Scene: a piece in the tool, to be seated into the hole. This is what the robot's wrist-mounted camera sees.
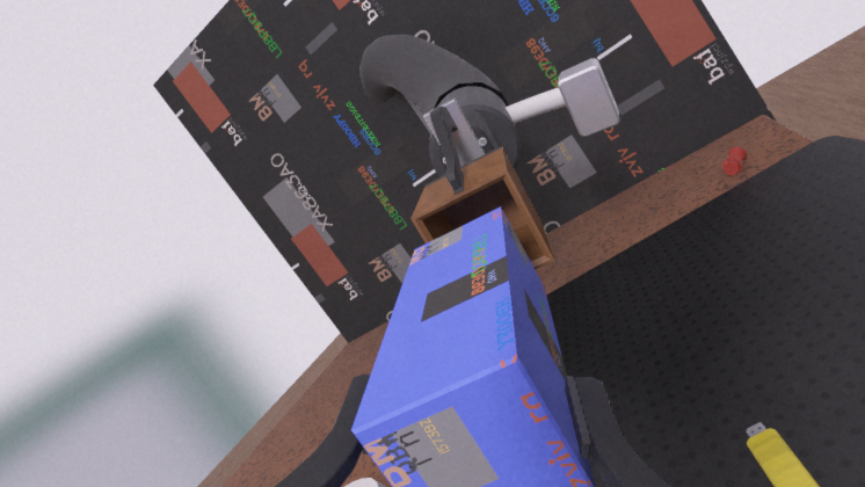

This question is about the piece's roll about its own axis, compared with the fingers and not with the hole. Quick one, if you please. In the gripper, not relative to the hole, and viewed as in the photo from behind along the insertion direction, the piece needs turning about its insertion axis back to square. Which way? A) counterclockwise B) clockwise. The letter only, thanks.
B
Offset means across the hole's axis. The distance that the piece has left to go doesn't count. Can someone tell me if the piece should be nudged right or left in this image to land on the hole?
It should be nudged right.
